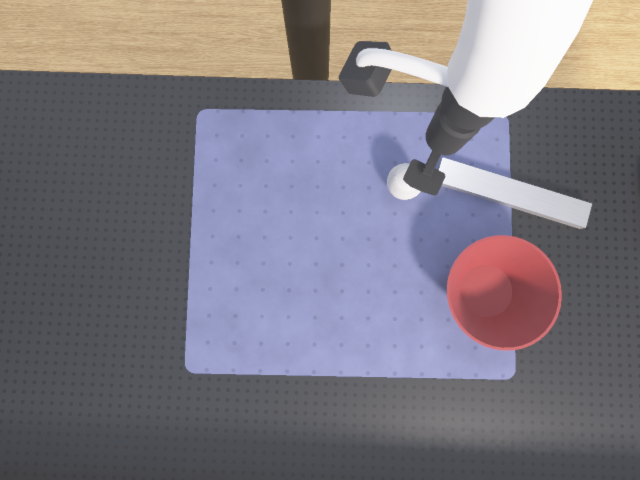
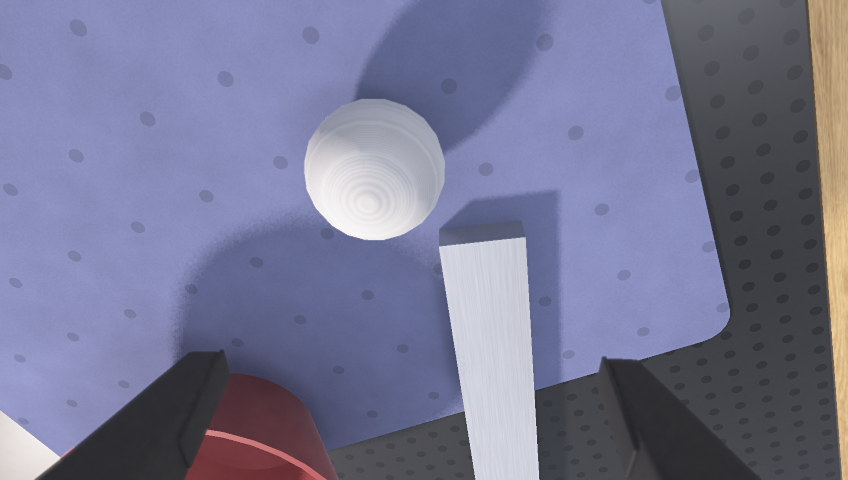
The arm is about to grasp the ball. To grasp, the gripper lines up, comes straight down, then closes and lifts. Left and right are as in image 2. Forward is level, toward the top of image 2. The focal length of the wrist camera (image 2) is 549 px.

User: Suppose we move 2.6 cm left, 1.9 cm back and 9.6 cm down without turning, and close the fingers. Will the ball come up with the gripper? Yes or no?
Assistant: No

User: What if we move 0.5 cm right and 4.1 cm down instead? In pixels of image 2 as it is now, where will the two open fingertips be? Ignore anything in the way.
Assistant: (293, 258) and (582, 262)

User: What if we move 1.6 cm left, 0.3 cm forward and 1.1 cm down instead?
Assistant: (172, 318) and (519, 324)

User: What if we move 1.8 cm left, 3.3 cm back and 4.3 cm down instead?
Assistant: (236, 340) and (492, 345)

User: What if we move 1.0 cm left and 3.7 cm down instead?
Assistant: (234, 265) and (528, 269)
